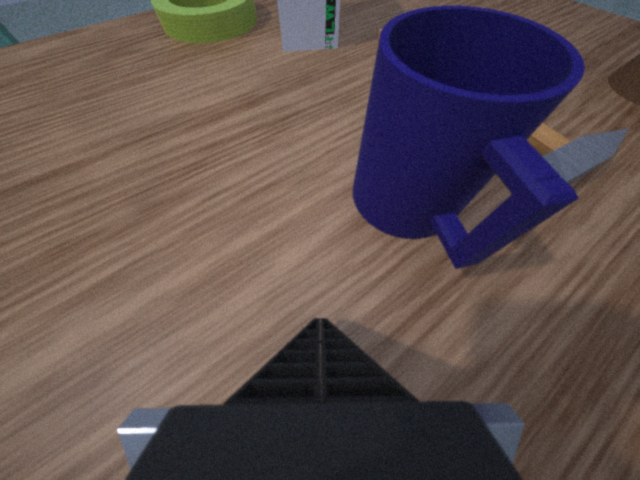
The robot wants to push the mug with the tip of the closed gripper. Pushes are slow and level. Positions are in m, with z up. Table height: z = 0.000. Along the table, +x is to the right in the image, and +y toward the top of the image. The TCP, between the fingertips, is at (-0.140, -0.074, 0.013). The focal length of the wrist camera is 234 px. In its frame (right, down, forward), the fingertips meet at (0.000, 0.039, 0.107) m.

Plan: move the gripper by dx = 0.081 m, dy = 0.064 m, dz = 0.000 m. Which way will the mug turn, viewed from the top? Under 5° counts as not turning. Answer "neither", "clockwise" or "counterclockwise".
counterclockwise

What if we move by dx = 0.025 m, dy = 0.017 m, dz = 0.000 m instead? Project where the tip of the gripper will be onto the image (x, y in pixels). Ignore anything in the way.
(371, 288)

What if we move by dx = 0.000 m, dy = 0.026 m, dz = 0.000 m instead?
(319, 271)

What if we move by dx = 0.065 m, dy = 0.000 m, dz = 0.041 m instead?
(534, 302)

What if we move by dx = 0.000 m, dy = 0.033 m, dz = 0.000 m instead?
(320, 257)
